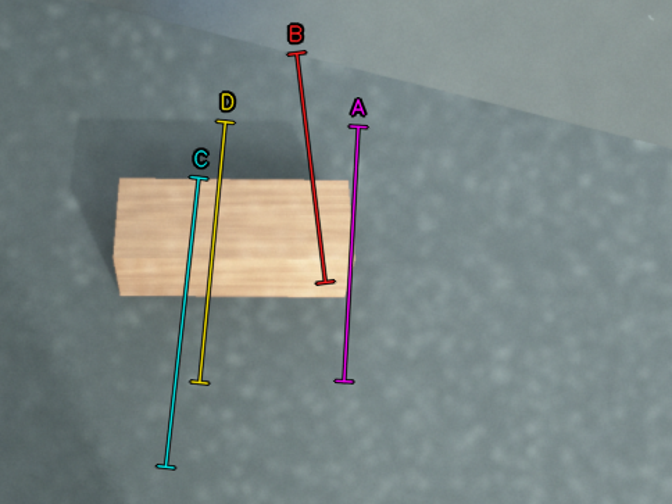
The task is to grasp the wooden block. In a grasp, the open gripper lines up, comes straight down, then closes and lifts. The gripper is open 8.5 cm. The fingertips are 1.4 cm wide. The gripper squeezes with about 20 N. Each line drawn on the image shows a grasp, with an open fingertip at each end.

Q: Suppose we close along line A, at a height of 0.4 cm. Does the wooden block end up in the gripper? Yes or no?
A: Yes
